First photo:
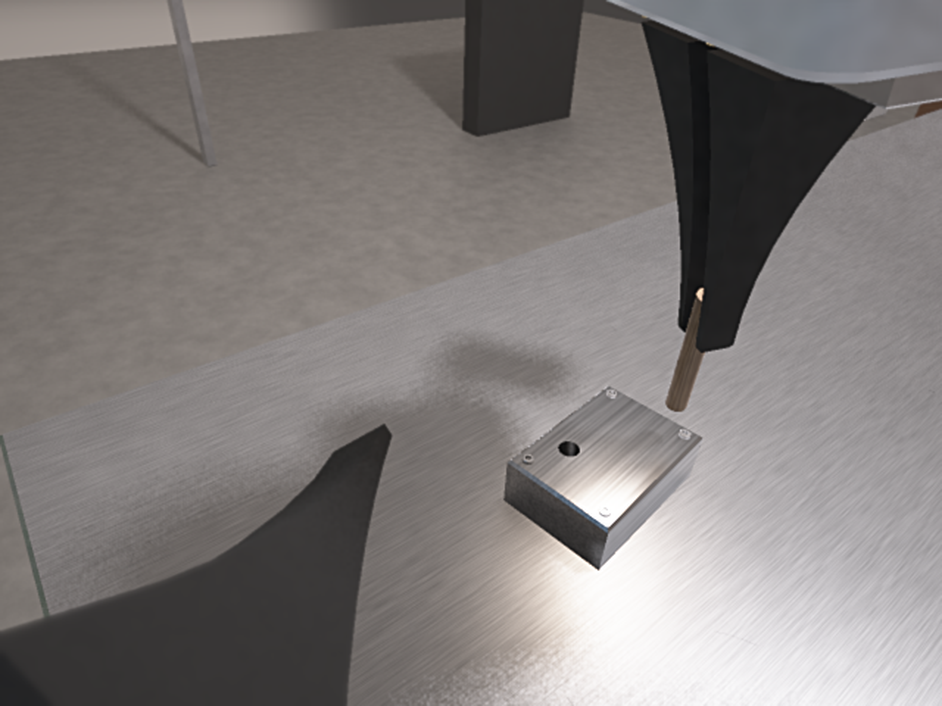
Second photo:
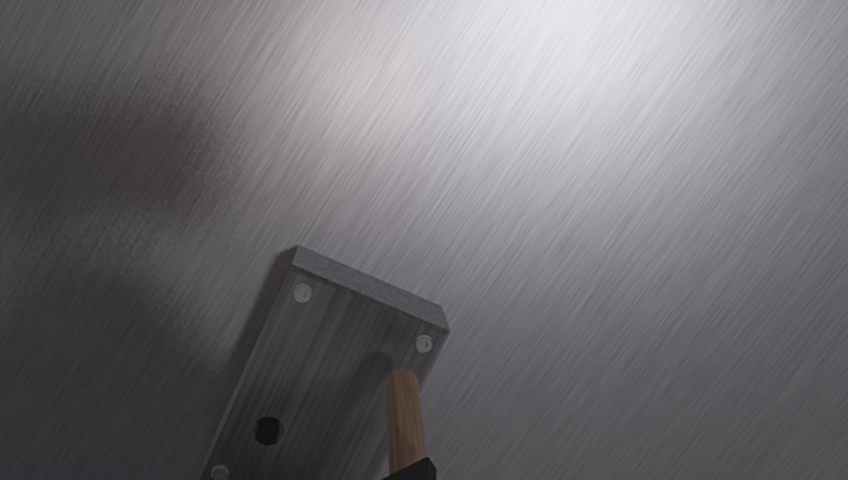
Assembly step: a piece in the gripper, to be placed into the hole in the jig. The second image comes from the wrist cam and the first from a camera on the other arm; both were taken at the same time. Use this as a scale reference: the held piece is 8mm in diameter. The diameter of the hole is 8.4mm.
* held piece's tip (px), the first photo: [676, 403]
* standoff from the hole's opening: 17.1 mm
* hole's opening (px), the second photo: [268, 431]
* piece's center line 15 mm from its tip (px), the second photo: [405, 423]
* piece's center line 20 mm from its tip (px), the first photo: [687, 368]
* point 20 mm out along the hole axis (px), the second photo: [257, 472]
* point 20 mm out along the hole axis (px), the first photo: [576, 409]
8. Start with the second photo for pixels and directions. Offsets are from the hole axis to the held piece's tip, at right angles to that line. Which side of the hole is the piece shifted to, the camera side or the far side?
The camera side, 23.9 mm.
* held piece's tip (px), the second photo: [401, 382]
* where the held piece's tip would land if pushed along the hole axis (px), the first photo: [666, 436]
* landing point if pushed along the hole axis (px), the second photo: [398, 355]
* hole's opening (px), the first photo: [569, 448]
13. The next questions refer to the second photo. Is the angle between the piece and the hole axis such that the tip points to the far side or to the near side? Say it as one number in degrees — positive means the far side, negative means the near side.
-11
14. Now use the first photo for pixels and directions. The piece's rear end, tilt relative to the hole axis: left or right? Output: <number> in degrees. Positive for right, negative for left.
0
